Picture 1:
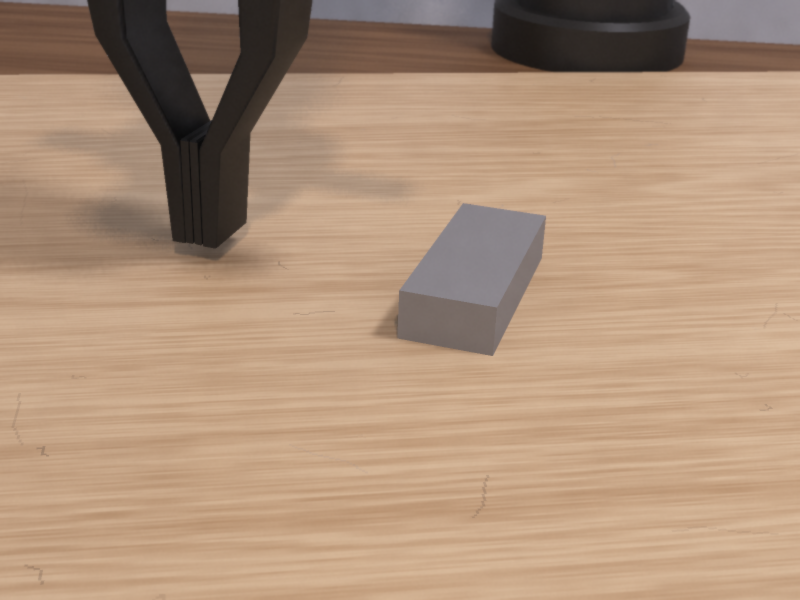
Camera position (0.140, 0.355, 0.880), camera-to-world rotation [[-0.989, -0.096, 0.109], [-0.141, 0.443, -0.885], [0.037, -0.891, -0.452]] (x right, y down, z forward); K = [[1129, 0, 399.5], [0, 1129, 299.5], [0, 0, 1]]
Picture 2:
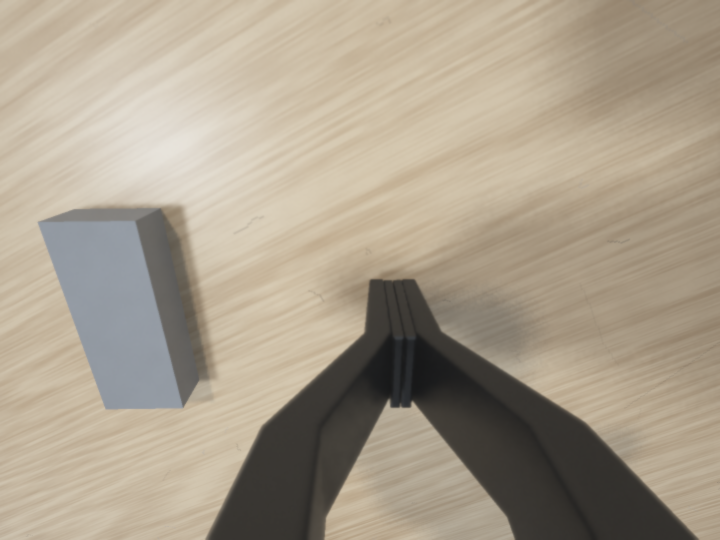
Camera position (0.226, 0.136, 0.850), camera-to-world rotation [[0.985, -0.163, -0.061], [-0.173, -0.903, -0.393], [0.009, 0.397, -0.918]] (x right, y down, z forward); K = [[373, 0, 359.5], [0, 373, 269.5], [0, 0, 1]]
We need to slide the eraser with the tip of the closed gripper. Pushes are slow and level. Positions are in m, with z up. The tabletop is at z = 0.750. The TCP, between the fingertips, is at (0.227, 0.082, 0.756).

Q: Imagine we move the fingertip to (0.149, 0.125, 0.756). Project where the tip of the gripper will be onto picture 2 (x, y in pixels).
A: (70, 213)

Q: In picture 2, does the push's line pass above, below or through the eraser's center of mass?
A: Above it

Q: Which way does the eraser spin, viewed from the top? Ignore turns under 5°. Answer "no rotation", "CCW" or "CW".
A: CCW

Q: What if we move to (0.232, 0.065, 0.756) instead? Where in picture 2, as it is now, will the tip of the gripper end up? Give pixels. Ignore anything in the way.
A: (415, 355)

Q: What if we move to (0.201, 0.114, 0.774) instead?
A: (260, 241)

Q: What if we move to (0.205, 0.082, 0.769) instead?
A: (312, 347)
